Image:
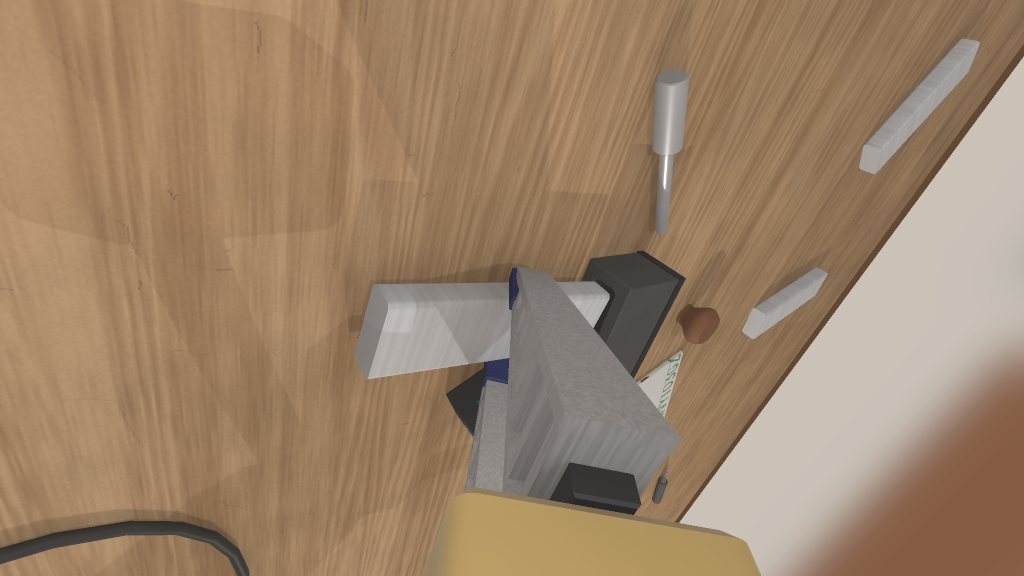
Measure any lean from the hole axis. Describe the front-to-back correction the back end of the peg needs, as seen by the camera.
Leaning away from the camera

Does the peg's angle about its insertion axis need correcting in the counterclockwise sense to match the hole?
Yes.

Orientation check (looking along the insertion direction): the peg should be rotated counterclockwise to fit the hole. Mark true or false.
True

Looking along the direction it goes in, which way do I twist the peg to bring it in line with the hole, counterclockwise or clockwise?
Twist it 2° counterclockwise.

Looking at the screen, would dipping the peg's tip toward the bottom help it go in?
No

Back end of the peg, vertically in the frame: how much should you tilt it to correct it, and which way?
6°, down
